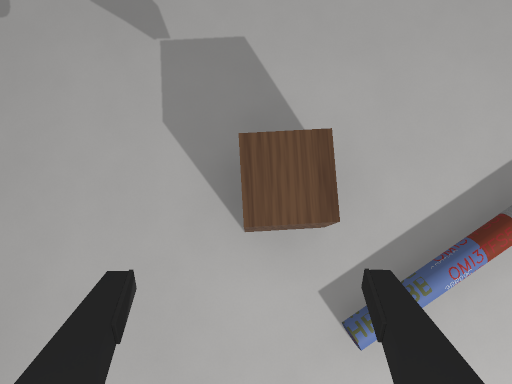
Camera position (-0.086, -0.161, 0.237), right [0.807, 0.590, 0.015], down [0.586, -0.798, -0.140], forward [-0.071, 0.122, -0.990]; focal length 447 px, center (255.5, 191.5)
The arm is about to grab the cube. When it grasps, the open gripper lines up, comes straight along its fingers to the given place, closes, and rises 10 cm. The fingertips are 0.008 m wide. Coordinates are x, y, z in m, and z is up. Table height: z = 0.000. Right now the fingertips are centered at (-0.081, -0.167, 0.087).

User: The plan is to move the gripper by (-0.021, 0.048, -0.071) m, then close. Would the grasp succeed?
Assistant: Yes

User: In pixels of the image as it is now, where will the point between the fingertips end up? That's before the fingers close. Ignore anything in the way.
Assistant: (271, 168)

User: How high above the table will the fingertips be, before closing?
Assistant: 0.016 m
